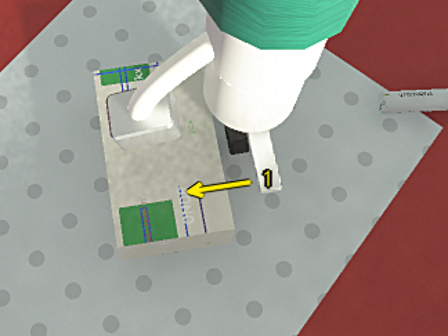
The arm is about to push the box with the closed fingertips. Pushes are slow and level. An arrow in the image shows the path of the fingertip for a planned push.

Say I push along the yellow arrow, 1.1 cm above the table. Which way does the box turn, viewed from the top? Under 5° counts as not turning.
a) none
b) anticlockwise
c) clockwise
c
